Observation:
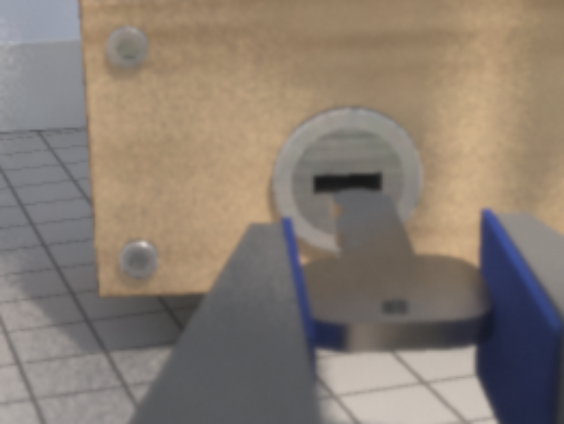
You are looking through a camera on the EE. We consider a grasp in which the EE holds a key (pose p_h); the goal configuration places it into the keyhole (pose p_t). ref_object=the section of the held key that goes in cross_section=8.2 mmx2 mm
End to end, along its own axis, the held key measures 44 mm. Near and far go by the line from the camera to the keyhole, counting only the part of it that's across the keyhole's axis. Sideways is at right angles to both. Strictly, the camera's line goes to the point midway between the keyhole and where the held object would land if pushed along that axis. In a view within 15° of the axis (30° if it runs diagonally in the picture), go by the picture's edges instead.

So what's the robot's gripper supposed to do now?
It's lined up and straight, so push it straight in.
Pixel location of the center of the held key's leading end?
(353, 197)
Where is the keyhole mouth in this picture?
(347, 183)
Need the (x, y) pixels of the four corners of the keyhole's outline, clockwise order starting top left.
(313, 175), (382, 172), (382, 191), (313, 194)
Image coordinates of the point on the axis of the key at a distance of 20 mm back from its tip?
(372, 251)
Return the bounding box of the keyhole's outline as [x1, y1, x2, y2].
[313, 172, 382, 194]
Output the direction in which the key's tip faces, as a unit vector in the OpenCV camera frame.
[0.05, -0.39, 0.92]
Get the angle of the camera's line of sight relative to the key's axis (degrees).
18°
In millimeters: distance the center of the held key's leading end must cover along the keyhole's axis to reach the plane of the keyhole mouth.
6.9 mm
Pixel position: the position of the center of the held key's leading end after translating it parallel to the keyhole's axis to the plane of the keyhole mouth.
(347, 181)
